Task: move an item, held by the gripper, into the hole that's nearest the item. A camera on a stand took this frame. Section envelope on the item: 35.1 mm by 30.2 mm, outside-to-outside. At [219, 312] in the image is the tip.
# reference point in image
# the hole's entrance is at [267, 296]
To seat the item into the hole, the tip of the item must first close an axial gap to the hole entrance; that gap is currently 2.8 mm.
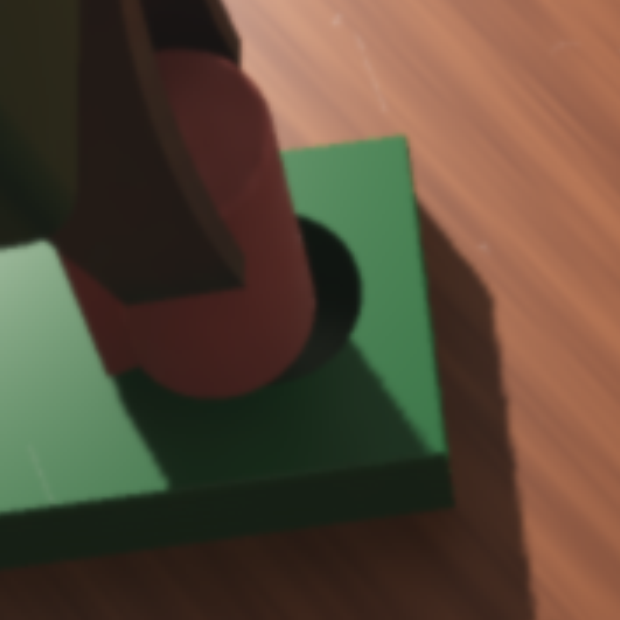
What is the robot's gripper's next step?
Roll the item 16 degrees clockwise, as seen from its tail end. Move the item 0.8 cm right and 0.2 cm away from the camera. Then slide it straight in.
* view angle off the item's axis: 26 degrees
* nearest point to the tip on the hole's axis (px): [265, 289]
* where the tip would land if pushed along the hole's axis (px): [222, 319]
